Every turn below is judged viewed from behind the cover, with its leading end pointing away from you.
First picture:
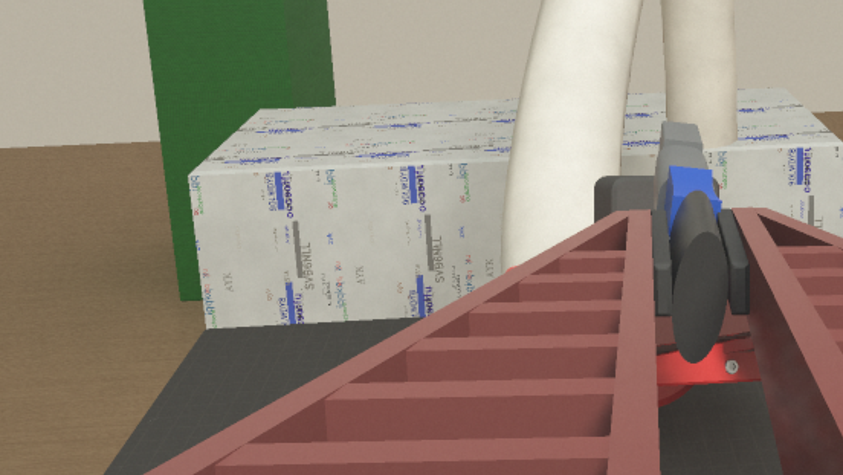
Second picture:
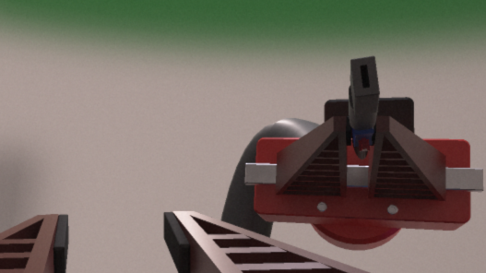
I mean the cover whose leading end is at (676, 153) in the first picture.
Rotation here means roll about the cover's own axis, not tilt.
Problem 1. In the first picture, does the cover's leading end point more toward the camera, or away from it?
Away
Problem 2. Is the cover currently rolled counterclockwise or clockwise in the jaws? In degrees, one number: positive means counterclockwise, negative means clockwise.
-8
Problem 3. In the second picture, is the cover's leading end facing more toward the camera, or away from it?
Toward
